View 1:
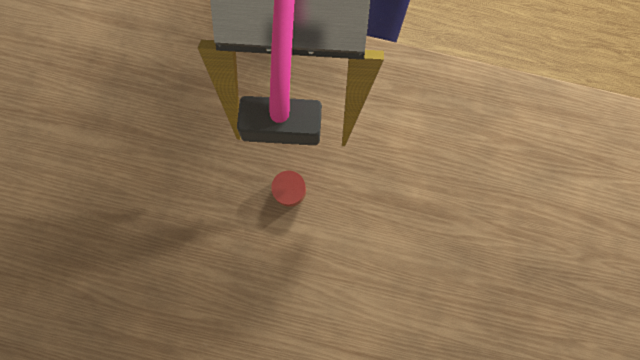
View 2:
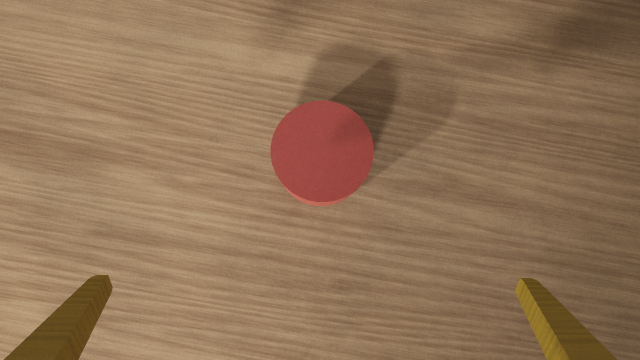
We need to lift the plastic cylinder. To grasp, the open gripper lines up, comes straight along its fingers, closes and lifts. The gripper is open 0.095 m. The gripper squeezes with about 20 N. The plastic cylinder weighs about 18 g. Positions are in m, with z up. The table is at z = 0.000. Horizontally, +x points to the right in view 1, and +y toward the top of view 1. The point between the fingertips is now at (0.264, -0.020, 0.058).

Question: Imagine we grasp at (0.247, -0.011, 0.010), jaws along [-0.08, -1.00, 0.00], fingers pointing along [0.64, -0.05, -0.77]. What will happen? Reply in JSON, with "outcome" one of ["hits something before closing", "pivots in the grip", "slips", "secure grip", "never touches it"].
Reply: {"outcome": "hits something before closing"}
